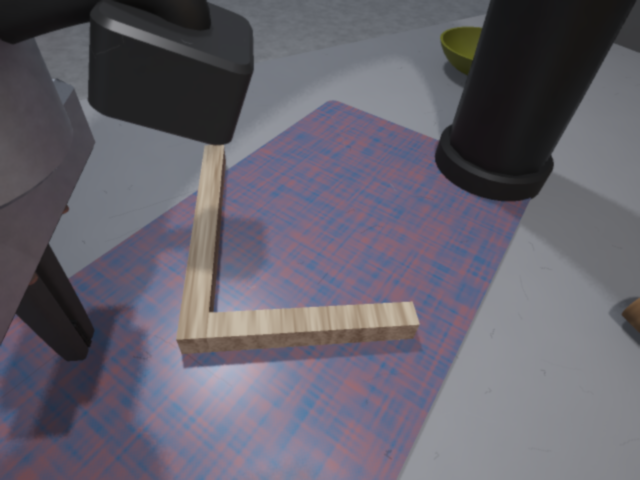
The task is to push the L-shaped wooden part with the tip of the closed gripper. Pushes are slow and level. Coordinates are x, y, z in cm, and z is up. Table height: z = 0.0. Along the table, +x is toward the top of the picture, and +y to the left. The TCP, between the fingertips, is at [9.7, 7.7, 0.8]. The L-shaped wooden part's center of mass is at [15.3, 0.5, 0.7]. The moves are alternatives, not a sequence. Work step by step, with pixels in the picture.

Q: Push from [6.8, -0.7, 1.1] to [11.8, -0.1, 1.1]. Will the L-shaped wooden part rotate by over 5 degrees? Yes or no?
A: Center of mass: [245, 263]
Path: [246, 406] to [247, 310]
Looking along the push, its line passes 0.2 cm right of the center of mass.
That leaves almost no lever to turn it.
Answer: No

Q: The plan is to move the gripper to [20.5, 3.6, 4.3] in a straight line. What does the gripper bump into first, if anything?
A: Path of the gripper's tip: [81, 345] to [201, 160]
Height above the table: 0.8 cm to 4.3 cm
Nothing is in the way.
Answer: Nothing

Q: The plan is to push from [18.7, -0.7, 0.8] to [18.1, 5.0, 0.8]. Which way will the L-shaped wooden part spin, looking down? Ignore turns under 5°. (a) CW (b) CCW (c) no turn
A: Center of mass: [245, 263]
Path: [269, 223] to [178, 226]
Looking along the push, its line passes 3.2 cm right of the center of mass.
Pushing on the right turns it counterclockwise.
Answer: b

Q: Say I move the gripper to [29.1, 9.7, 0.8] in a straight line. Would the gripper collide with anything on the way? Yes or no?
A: Path of the gripper's tip: [81, 345] to [152, 128]
Height above the table: 0.8 cm to 0.8 cm
Nothing is in the way.
Answer: No

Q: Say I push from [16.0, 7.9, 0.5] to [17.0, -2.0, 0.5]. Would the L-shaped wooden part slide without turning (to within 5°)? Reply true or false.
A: Center of mass: [245, 263]
Path: [122, 252] to [287, 246]
Looking along the push, its line passes 1.4 cm left of the center of mass.
Pushing on the left turns it clockwise.
Answer: false
